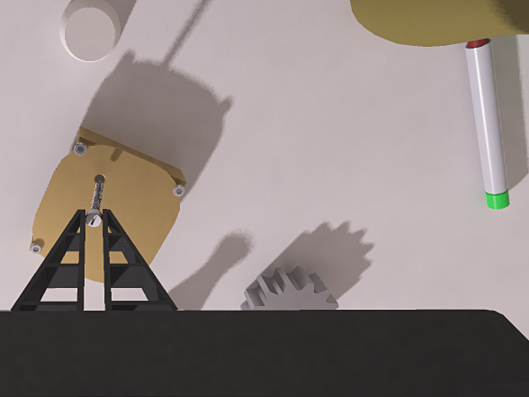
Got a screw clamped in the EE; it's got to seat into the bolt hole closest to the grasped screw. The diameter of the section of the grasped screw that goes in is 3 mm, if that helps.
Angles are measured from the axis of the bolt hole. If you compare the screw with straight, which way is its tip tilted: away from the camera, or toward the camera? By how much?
Toward the camera, 6 degrees
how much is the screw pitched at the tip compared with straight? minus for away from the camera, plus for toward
+6°
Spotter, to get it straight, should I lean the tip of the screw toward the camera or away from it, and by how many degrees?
Away from the camera, 6°
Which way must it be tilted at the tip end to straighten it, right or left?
left
